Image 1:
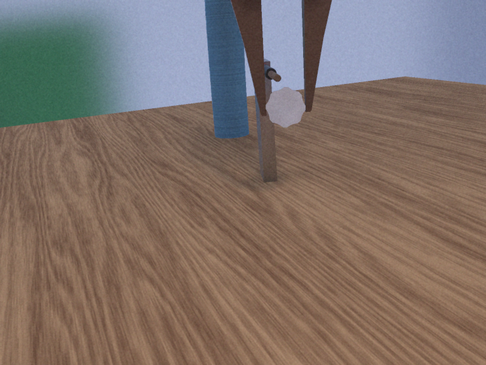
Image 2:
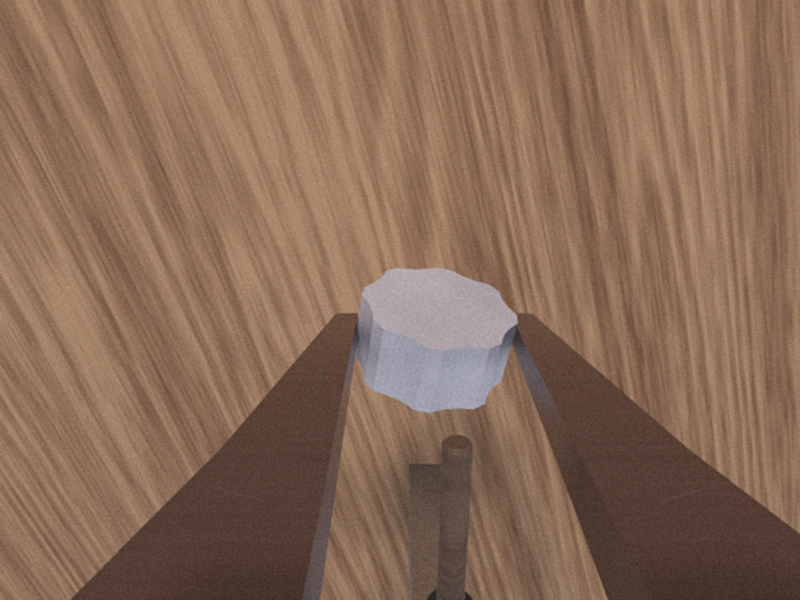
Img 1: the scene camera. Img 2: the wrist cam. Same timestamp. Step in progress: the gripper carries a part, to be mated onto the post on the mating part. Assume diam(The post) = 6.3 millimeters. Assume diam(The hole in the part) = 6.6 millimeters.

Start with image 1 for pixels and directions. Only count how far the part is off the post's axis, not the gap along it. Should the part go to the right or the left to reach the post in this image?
The left

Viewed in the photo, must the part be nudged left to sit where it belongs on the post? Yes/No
Yes

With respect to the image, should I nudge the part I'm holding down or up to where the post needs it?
up

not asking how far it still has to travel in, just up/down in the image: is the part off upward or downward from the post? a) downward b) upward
a

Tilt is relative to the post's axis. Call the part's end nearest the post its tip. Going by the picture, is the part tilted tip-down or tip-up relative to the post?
tip-down

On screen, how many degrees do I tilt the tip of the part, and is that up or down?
6°, up

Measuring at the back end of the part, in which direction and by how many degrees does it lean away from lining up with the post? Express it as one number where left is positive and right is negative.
+9°
